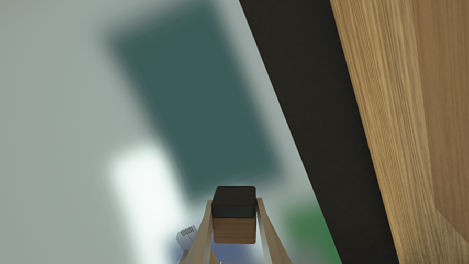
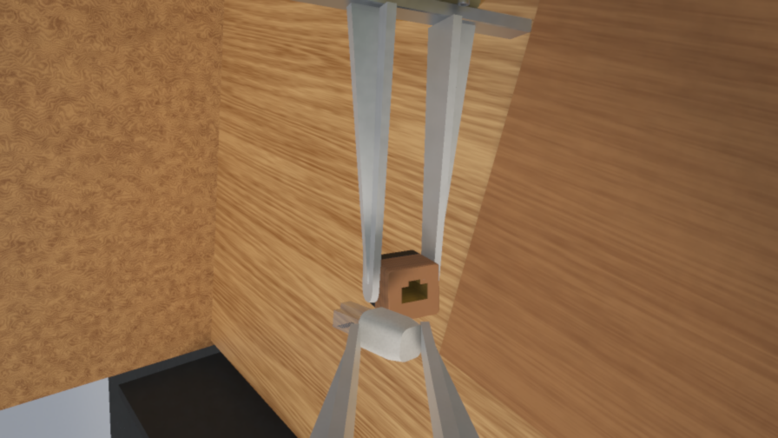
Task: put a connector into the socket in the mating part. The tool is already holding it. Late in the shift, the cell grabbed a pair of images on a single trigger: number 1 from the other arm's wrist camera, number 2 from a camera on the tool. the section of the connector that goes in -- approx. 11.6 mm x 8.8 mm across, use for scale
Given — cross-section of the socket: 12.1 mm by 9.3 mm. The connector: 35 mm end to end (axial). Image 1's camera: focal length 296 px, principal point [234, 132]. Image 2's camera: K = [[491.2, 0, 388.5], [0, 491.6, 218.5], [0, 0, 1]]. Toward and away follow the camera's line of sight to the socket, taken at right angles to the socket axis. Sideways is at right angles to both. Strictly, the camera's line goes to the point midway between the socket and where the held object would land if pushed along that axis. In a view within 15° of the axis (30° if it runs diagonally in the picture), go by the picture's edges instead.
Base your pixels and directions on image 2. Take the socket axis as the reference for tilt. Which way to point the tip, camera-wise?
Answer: Away from the camera.
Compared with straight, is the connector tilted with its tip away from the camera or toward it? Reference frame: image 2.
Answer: It's tilted with its tip toward the camera.
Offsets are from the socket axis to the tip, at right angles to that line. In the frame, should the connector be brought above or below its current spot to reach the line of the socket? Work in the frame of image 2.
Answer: Above
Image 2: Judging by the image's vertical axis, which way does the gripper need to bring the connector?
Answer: Up
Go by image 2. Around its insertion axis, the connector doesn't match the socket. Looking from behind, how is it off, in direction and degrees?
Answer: Clockwise by 8°
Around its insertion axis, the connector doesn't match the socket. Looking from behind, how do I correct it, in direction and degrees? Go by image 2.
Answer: Counter-clockwise by 8°
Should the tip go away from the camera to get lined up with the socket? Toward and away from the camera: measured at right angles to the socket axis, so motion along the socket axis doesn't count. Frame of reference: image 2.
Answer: Yes
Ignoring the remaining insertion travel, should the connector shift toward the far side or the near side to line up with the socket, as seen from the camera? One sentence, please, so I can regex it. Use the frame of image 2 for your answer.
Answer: It should shift toward the far side.
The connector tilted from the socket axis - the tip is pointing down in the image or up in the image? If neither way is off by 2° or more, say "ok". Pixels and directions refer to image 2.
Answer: Down
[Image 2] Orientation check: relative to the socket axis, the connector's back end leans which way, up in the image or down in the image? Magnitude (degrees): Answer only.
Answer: Up, 17°
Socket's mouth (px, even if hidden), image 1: [236, 231]
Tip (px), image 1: [184, 231]
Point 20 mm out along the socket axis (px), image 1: [237, 260]
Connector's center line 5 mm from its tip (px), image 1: [188, 237]
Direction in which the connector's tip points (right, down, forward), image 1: [-0.44, -0.87, -0.22]
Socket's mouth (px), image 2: [414, 293]
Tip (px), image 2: [344, 315]
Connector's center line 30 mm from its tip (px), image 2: [401, 339]
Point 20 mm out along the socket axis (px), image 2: [437, 310]
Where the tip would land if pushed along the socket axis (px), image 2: [342, 313]
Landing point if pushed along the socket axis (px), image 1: [184, 227]
